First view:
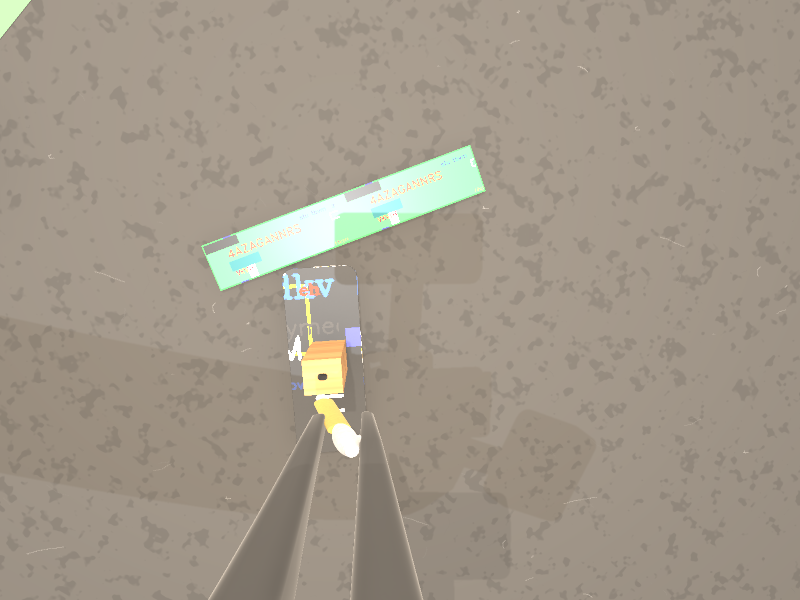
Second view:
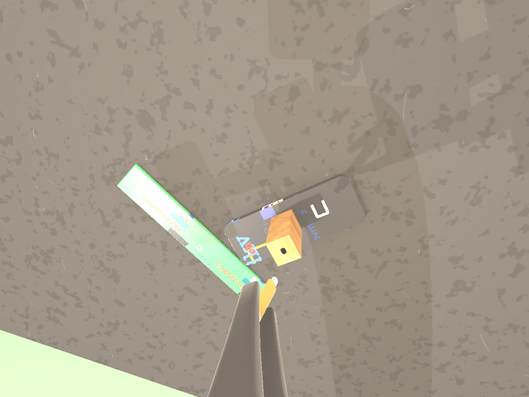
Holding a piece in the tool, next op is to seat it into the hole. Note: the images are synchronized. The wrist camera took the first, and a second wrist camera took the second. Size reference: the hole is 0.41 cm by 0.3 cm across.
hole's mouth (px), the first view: (322, 376)
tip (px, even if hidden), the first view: (320, 397)
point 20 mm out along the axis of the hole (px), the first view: (317, 392)
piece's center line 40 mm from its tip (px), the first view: (344, 437)
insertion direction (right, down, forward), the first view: [-0.06, -0.12, 0.99]
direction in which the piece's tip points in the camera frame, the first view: [-0.32, -0.08, 0.94]
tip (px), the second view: (275, 279)
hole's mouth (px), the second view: (283, 250)
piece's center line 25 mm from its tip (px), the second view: (261, 303)
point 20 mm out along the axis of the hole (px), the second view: (280, 271)
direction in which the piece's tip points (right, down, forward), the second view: [0.25, -0.14, 0.96]
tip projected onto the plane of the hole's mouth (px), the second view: (279, 248)
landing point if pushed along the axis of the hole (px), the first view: (327, 373)
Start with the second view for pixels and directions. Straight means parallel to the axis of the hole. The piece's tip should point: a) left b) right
a
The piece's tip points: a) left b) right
b
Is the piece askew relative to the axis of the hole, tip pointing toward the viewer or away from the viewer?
away
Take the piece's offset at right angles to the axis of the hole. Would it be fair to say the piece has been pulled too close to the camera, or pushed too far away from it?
pulled
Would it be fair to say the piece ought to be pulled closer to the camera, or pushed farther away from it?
pushed
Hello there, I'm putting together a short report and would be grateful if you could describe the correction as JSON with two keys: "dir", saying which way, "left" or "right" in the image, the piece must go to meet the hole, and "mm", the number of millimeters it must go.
{"dir": "right", "mm": 2.2}
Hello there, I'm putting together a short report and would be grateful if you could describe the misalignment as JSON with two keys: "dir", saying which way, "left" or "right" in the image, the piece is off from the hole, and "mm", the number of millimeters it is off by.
{"dir": "left", "mm": 2.2}
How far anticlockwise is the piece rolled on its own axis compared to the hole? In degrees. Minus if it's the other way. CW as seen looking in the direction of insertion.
-1.7
